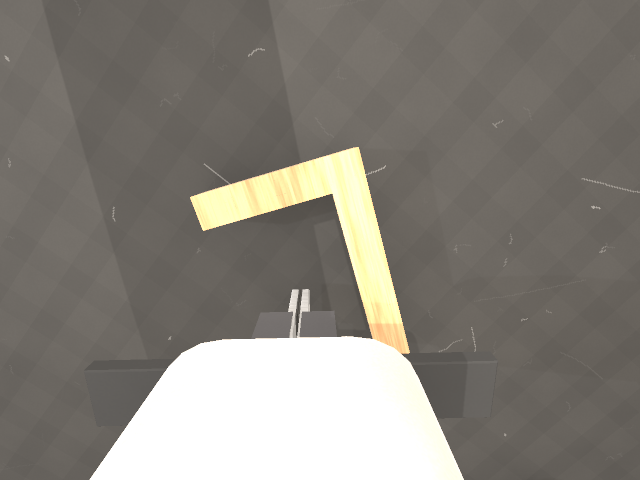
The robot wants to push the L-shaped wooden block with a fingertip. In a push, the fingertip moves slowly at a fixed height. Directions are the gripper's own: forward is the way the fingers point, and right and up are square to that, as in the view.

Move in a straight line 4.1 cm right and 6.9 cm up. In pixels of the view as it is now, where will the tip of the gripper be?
(389, 164)

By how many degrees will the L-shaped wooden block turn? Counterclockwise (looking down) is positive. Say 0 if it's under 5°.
41
